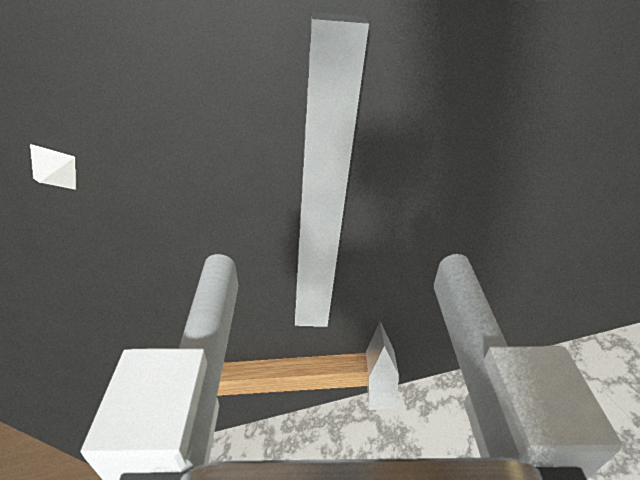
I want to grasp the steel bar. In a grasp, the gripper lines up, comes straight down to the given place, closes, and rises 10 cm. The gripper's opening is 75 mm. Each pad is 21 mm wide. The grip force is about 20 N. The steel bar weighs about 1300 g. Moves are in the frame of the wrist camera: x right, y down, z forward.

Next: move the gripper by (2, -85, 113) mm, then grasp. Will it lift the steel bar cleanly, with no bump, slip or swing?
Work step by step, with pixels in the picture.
Open fingertips: (275, 129) and (388, 130)
Their height above the table: 11 mm
Way in: clear.
The fingers overlap it by 9 mm from their tips.
Width at the pads: 31 mm
Once gripped, the pads press on it about 5° from head-on.
Weight: about 1300 g
Center of mass: (321, 207), 63 mm horizontally from the middle of where it's gripped
That's more twist than the pads can resist.
Answer: No.
